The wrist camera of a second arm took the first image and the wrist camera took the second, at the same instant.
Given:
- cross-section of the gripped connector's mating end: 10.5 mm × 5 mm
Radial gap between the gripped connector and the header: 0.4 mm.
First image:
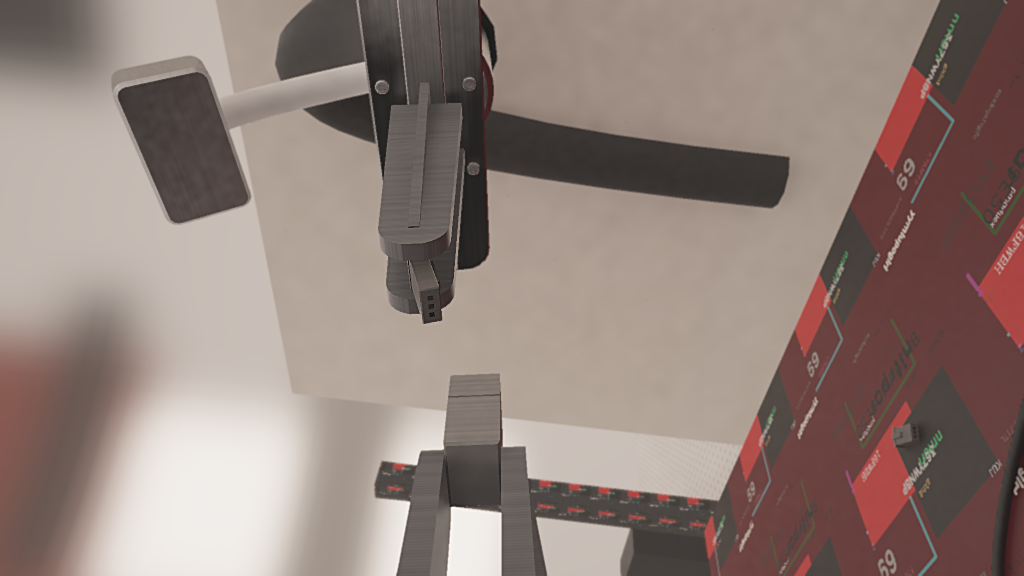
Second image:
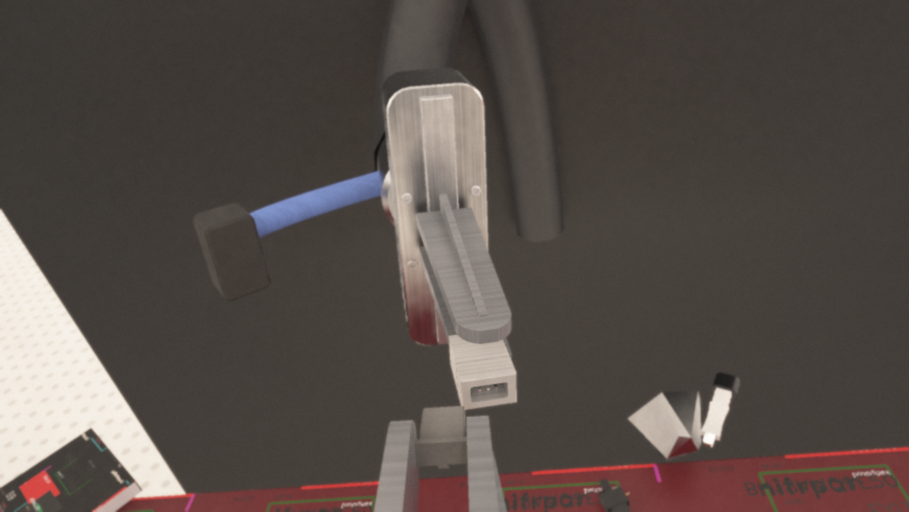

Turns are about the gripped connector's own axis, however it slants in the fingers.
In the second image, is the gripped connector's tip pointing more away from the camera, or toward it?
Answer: Away
